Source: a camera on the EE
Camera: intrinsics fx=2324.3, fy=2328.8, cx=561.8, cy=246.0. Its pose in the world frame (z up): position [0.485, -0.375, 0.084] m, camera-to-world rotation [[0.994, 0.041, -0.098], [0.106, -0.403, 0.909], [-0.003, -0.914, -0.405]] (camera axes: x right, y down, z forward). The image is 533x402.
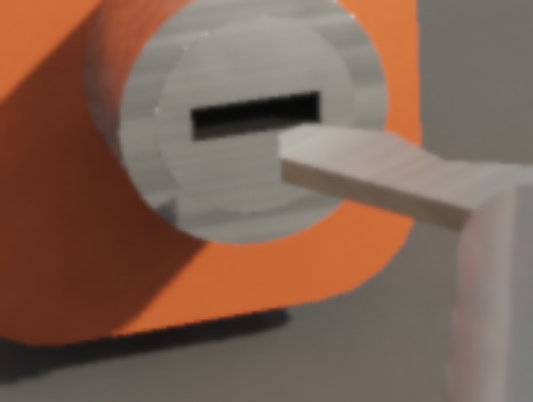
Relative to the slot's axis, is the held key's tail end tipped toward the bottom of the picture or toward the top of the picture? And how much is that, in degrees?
Up, 1°
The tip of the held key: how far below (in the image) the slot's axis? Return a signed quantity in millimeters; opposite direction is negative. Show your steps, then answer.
Tip at [292, 141], slot at [256, 115]
Gap along the axis ≈ 7.5 mm
Pushed straight in, it lands at [262, 107]
Its miss has a component of 7.9 px toward the top of the picture
Scale that way ≈ 13.07 px/mm
Offset = 7.9 / 13.07 = 0.6 mm
Final answer: -0.6
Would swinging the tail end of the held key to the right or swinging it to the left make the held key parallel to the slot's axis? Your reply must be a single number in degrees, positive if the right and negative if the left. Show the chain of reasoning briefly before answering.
Tip at [292, 141]
10 mm back along its center line: [403, 171]
If it were straight, that would be at [336, 192]
The difference has a component of 74.4 px to the right
At about 14.52 px/mm, that's 74.4 / 14.52 = 5.1 mm
Its tail end leans asin(5.1 / 10) = 31° that way, so its tip points to the left
Final answer: -31
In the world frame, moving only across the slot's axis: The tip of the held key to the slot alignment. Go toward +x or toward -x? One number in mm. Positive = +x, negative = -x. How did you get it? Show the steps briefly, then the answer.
Move to the right ≈ -0.5 mm, along [0.88, 0.48, 0.00]
Move toward the bottom of the picture ≈ 0.6 mm, along [0.00, 0.00, -1.00]
x: -0.5 × 0.88 + 0.6 × 0.0 = -0.4 mm
Final answer: -0.4
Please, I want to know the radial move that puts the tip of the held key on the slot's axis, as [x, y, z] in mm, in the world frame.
[-0.4, -0.2, -0.6]
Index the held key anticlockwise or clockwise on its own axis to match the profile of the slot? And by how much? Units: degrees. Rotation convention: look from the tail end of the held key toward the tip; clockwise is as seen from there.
0°
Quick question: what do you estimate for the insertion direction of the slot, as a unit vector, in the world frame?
[-0.48, 0.88, 0.00]
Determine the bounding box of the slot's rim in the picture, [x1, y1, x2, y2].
[190, 90, 321, 142]
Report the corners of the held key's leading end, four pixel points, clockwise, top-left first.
[278, 135], [304, 124], [306, 148], [280, 159]
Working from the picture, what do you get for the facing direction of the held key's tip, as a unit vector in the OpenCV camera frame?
[-0.80, -0.22, 0.55]
